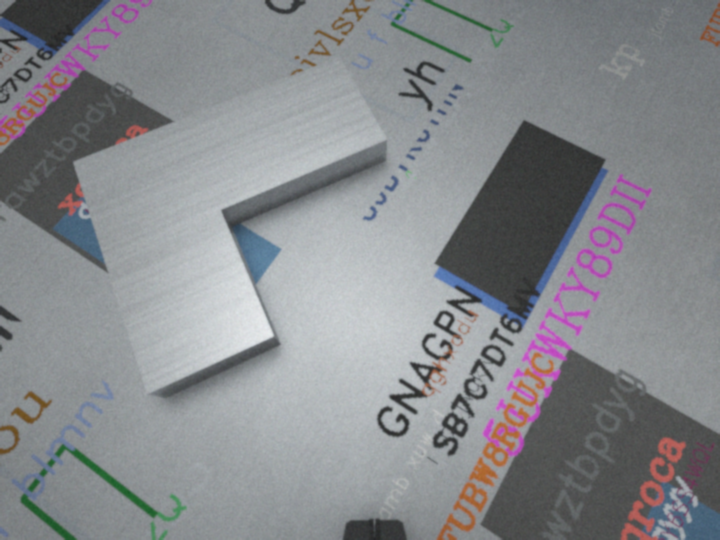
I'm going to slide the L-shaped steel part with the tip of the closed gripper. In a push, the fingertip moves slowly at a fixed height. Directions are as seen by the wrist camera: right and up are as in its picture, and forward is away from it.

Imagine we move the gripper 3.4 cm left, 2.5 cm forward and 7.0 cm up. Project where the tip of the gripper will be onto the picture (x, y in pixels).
(239, 206)

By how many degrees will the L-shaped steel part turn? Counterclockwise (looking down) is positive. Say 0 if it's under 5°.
0
